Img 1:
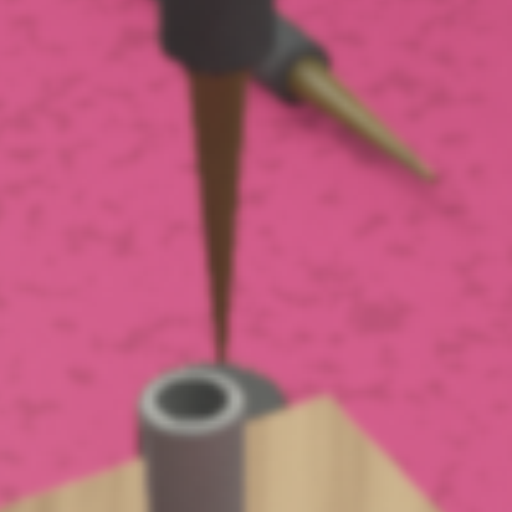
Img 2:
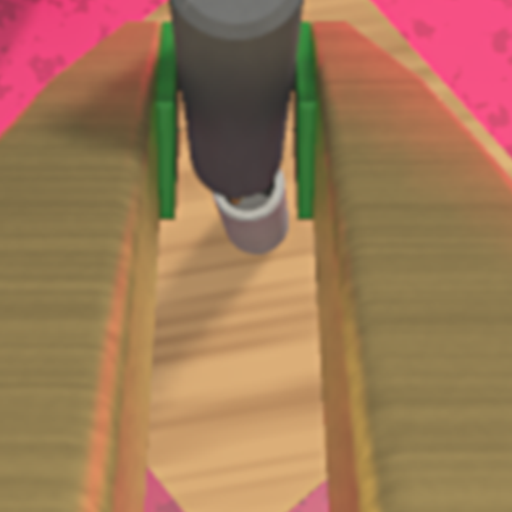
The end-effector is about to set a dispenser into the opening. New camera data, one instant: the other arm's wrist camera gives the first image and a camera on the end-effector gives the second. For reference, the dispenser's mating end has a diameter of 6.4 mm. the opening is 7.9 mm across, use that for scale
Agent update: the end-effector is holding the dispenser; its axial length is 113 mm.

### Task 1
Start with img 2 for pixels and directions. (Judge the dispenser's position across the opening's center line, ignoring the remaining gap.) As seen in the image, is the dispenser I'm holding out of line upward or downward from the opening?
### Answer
downward
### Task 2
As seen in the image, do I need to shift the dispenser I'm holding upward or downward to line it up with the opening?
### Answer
upward
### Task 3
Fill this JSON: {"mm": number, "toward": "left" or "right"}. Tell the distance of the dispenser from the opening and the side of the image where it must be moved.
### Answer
{"mm": 1.3, "toward": "right"}
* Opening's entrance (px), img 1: (192, 399)
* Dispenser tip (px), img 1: (221, 360)
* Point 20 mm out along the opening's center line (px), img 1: (188, 235)
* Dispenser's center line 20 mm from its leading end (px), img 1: (219, 186)
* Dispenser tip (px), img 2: (236, 200)
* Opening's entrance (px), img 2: (247, 183)
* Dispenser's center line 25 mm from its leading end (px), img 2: (236, 168)
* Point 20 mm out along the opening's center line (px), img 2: (241, 158)
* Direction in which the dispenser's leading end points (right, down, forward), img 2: [0.00, 0.21, 0.98]
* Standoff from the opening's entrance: 6.3 mm
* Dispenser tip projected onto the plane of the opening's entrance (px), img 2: (238, 207)
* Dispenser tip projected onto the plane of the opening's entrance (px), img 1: (222, 410)
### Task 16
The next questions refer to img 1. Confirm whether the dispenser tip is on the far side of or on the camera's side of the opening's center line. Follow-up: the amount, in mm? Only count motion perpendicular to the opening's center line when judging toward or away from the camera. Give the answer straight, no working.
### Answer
2.0 mm to the camera's side
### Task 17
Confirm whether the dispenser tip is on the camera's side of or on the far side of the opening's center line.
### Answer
Camera's side
